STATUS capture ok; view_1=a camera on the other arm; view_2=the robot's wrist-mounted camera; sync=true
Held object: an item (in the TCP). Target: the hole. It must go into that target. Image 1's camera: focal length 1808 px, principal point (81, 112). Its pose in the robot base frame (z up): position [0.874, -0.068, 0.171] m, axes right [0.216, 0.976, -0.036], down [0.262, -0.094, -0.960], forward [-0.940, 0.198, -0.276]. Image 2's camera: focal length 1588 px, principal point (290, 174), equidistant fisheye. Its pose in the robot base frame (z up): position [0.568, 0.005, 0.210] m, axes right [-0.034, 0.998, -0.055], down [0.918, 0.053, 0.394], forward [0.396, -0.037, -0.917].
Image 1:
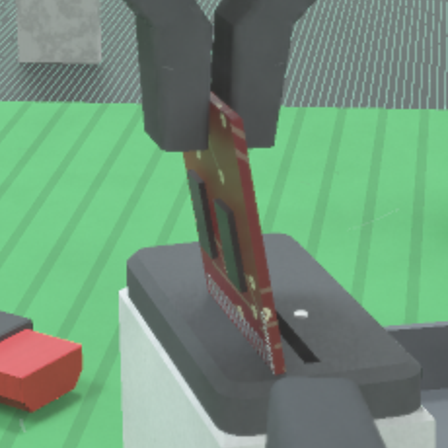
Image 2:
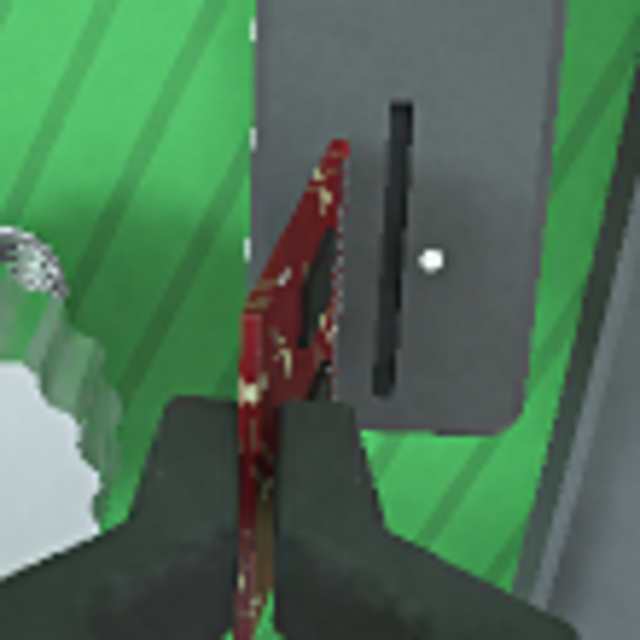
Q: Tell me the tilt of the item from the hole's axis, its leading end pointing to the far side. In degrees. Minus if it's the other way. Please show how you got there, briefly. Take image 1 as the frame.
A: If it were straight, the item would be seen about 67° from end-on
It's seen about 65° from end-on
Its rear end leans 67 - 65 = 2° to the near side, so its leading end points to the far side
Final answer: 2
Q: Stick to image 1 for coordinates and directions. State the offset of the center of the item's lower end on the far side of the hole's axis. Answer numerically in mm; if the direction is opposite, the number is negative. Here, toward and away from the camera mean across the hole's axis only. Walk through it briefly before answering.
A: Image 1: leading end at (245, 330), hole at (275, 318)
Image 2: leading end at (333, 287), hole at (392, 256)
Let g be the gap along the axis, d the offset away from image 1's camera, and s the offset to the right in image 1
s ≈ -4.4 mm
In image 1 it looks -1.7 mm out along the axis: 0.92 g + 0.38 d = -1.7
In image 2 it looks 3.1 mm out along the axis: 0.44 g - 0.84 d + 0.33 s = 3.1
Solving: g = 0.3 mm, d = -5.3 mm
Final answer: -5.3
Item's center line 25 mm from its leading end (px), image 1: (216, 170)
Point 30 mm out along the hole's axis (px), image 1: (273, 123)
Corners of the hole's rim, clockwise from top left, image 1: (234, 280), (248, 278), (320, 361), (305, 363)
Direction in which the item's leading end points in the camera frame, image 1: [0.19, 0.94, 0.30]
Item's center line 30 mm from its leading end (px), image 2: (266, 443)
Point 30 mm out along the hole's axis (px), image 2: (392, 415)
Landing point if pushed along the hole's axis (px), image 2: (333, 286)
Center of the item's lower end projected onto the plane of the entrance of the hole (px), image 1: (245, 332)
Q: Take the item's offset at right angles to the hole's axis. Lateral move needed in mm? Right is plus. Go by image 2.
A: 5.9 mm
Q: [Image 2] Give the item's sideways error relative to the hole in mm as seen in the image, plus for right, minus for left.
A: -5.9 mm
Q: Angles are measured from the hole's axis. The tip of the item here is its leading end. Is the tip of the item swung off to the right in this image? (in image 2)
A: Yes.
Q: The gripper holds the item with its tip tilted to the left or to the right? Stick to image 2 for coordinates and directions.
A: The tip is tilted to the right.
